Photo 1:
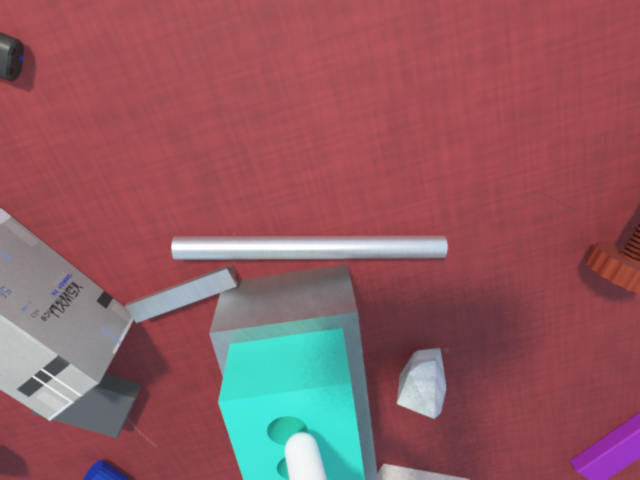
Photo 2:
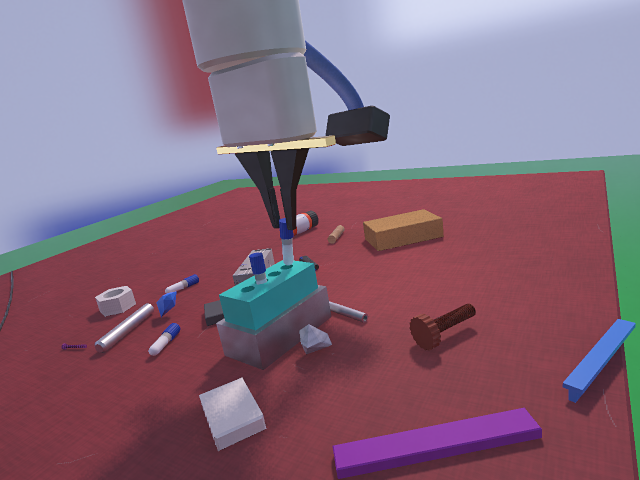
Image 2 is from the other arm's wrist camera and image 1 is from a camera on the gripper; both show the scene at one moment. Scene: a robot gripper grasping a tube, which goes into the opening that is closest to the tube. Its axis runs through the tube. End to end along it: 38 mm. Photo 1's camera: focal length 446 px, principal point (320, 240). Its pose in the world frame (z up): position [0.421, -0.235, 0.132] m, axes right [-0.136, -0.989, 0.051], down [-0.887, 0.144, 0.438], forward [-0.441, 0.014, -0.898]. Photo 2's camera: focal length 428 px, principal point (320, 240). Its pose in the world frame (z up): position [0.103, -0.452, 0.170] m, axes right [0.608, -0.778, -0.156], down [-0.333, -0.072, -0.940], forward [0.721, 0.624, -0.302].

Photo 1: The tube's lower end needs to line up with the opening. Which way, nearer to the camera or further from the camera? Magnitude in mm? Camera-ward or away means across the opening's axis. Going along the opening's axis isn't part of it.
further, 0.3 mm
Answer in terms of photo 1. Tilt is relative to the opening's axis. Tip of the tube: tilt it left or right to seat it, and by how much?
Right by 10.1°
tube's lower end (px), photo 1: (298, 437)
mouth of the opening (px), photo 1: (287, 431)
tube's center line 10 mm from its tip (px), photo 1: (306, 471)
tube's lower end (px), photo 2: (288, 264)
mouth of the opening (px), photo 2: (286, 267)
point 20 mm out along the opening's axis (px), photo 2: (282, 243)
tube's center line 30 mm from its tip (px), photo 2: (286, 230)
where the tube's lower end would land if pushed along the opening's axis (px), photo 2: (289, 267)
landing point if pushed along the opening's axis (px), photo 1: (298, 429)
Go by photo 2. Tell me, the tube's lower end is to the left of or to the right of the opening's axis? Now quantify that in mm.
right, 1.9 mm
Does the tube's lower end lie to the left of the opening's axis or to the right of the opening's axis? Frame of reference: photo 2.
right
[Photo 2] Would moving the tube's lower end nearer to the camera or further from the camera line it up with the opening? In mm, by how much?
further, 2.2 mm
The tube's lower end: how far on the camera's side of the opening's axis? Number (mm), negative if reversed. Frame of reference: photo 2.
2.2
